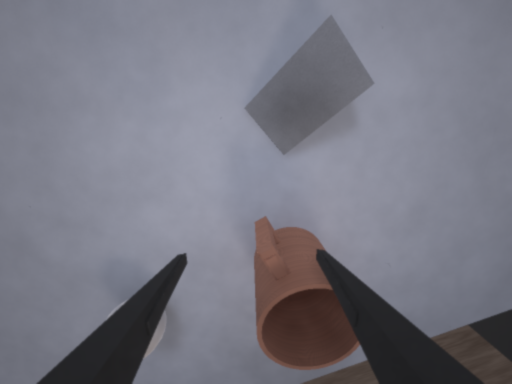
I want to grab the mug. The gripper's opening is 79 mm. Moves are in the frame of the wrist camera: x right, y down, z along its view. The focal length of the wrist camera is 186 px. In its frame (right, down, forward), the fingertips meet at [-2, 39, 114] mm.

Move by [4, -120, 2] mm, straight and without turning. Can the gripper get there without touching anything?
Yes.

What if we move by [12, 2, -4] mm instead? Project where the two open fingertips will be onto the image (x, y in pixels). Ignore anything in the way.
[204, 262] and [337, 258]

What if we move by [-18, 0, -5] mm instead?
[152, 261] and [288, 256]

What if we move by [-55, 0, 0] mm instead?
[96, 257] and [227, 253]

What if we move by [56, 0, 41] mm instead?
[273, 240] and [367, 237]

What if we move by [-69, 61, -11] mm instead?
[52, 376] and [198, 369]

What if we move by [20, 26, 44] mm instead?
[230, 270] and [323, 267]

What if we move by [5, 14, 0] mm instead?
[195, 280] and [323, 276]

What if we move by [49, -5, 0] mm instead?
[268, 249] and [395, 246]
